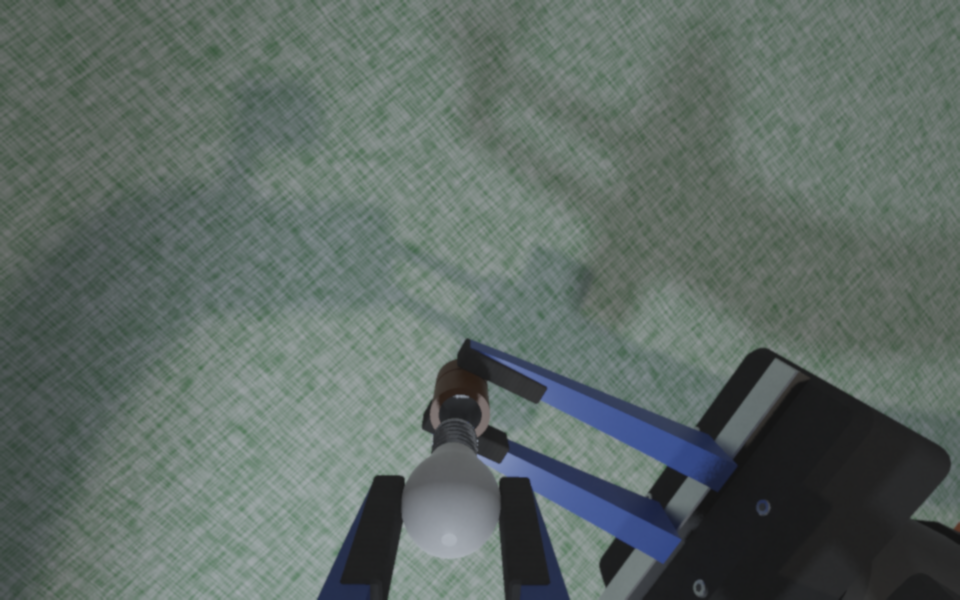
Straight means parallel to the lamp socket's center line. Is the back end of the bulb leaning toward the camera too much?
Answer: No
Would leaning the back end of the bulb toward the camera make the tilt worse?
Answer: No
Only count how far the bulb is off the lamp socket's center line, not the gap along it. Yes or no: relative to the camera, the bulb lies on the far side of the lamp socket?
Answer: Yes
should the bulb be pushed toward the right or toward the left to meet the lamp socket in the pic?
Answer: toward the right
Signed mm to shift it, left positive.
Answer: -1 mm
